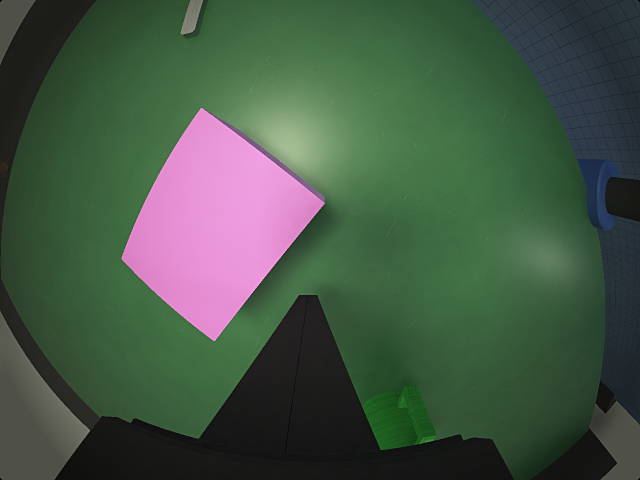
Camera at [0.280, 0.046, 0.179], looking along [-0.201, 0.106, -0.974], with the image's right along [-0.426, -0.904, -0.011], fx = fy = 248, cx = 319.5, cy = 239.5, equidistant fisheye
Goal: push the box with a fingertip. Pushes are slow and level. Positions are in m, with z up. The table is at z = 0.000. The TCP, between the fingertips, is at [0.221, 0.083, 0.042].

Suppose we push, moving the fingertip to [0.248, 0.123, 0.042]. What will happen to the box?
It slides, and turns clockwise by about 15° (seen from above).

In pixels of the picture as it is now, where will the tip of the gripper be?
[232, 285]

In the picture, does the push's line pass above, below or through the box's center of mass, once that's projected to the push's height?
Below it

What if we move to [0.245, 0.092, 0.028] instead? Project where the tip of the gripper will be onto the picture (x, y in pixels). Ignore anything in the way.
[280, 263]

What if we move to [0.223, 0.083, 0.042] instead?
[307, 296]

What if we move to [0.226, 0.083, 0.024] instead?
[306, 280]
